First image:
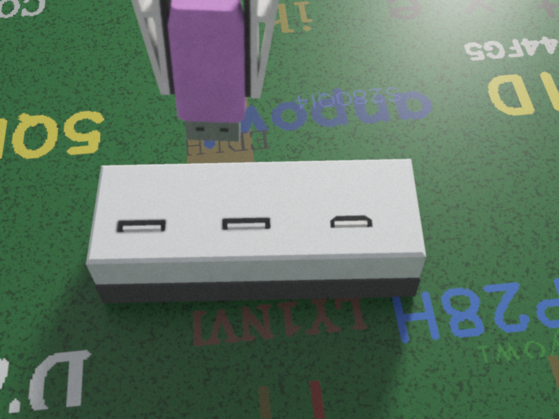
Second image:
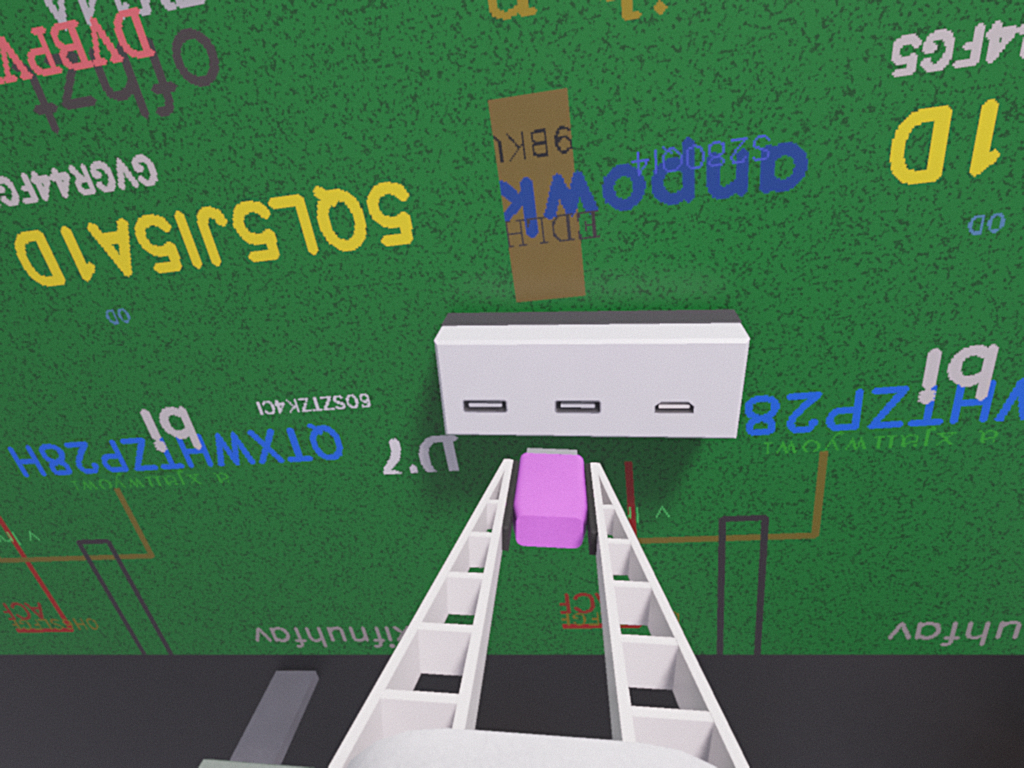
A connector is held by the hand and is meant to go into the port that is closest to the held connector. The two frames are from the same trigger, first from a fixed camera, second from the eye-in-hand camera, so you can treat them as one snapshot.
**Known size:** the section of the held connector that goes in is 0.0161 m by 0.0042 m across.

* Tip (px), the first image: [213, 136]
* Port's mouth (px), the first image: [246, 223]
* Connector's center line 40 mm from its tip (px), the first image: [206, 20]
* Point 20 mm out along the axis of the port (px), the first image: [242, 190]
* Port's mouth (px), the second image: [577, 406]
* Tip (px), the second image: [551, 454]
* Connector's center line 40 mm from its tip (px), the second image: [549, 519]
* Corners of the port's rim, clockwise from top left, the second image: [555, 401], [600, 401], [599, 412], [556, 412]
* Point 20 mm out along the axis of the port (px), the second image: [577, 434]
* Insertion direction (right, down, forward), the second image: [0.12, -0.46, 0.88]
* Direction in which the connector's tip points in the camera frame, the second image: [0.08, -0.32, 0.94]
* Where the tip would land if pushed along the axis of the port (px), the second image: [557, 395]
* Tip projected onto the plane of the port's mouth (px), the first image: [224, 212]
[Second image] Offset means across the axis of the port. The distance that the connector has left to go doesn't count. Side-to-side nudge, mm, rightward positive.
8.0 mm
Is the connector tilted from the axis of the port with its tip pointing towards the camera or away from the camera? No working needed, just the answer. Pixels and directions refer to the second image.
Away
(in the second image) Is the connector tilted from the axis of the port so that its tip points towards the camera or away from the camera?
Away
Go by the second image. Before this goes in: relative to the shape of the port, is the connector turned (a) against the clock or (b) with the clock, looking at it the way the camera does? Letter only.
b
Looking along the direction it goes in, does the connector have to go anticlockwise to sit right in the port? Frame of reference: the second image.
Yes
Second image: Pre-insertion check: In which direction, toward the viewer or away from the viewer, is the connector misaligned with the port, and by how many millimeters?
Toward the viewer, 4.5 mm
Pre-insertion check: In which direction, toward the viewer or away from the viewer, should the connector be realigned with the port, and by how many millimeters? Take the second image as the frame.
Away from the viewer, 4.5 mm
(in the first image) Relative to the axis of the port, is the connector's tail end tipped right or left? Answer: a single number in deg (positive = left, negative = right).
-3.4
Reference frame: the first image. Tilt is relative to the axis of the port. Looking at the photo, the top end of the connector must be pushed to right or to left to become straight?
left
